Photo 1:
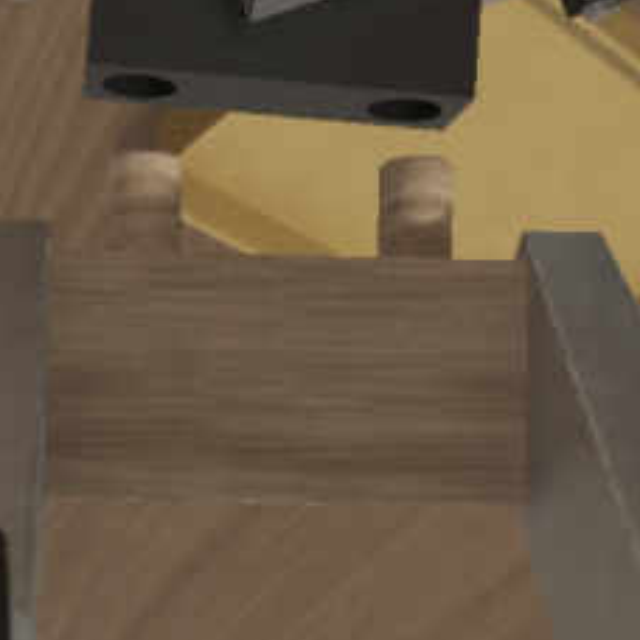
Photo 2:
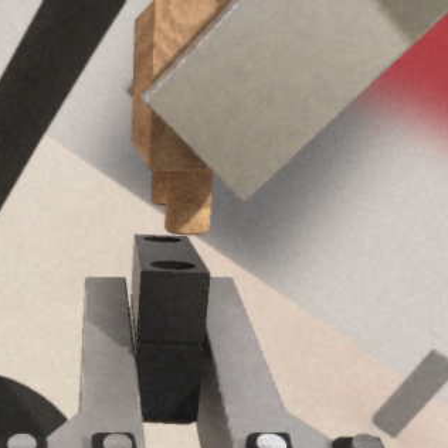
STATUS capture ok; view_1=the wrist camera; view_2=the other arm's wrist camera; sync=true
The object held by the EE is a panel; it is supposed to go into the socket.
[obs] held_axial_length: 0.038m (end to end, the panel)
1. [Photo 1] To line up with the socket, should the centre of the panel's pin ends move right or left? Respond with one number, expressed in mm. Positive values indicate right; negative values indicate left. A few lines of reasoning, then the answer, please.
Leading end at [280, 160], socket at [272, 98]
Gap along the axis ≈ 7.4 mm
Pushed straight in, it lands at [285, 95]
Its miss has a component of 12.9 px right
Scale that way ≈ 8.98 px/mm
Offset = 12.9 / 8.98 = 1.4 mm
So: -1.4
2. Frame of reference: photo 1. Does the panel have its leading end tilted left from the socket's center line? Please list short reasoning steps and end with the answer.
Leading end at [280, 160]
30 mm back along its center line: [275, 428]
If it were straight, that would be at [261, 426]
The difference has a component of 14.8 px right
At about 9.16 px/mm, that's 14.8 / 9.16 = 1.6 mm
Its tail end leans asin(1.6 / 30) = 3° that way, so its leading end points left
So: Yes
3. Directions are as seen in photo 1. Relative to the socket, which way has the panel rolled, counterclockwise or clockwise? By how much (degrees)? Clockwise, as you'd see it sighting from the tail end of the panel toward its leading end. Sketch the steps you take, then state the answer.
Across its leading end, its midline runs from [110, 156] to [450, 164]
Matched to the socket, that would run from [110, 155] to [448, 165]
So it's rolled about 2° counterclockwise
So: Counterclockwise, 2°
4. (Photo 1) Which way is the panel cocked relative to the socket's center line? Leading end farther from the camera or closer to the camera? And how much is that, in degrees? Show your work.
If it were straight, the panel would be seen about 74° from end-on
It's seen about 76° from end-on
Its tail end leans 76 - 74 = 2° farther from the camera, so its leading end points closer to the camera
So: Closer, 2°
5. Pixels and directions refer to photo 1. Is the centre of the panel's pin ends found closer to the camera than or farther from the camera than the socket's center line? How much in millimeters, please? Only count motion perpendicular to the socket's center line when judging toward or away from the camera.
Closer, 1.1 mm
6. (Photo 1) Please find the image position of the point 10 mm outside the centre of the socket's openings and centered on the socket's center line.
[265, 185]
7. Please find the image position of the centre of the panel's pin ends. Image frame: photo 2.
[176, 216]
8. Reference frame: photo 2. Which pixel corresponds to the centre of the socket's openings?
[167, 250]
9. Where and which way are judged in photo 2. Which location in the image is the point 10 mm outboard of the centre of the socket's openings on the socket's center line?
[170, 202]
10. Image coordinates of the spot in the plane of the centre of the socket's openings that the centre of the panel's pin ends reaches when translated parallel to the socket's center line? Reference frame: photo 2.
[174, 252]
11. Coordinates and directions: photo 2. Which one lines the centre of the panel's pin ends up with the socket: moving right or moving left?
Left
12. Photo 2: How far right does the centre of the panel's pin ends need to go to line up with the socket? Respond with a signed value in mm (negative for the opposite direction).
-1.4
